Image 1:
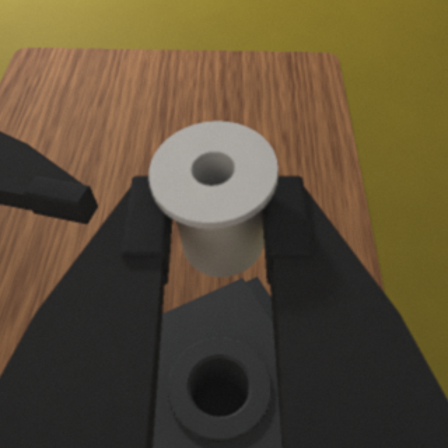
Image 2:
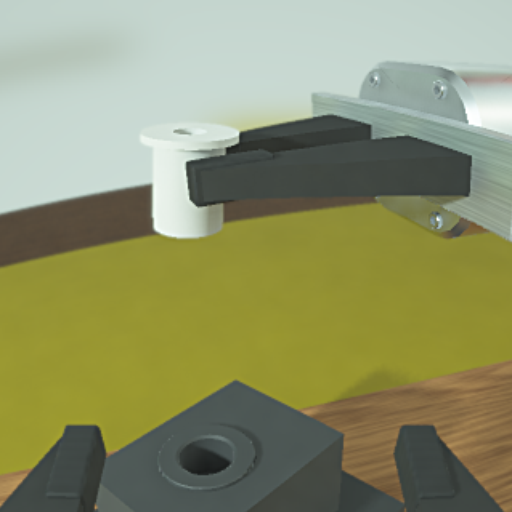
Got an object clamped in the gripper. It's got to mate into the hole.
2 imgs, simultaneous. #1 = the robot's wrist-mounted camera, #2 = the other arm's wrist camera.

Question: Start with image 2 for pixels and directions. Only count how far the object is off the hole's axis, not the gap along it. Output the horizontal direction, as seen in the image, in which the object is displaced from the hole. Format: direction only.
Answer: right

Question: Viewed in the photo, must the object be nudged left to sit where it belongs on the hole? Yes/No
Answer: Yes

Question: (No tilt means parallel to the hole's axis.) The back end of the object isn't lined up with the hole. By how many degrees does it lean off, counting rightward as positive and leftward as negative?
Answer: +6°

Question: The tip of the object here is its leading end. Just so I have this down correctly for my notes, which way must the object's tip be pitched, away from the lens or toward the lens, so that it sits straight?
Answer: Toward

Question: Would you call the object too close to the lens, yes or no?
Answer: No

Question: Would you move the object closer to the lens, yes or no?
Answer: Yes
